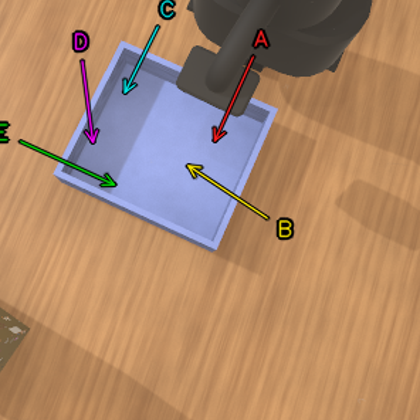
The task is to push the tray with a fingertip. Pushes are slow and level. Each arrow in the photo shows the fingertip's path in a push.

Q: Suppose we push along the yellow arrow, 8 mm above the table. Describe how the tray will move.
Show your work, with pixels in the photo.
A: The push goes from [267, 218] to [188, 165].
In the photo, it goes mostly left.
The center of mass is at [166, 148].
The push's line passes through the center of mass.
Pushing left, through the center of mass, slides it with almost no turn.
Answer: It slides along with almost no turn.
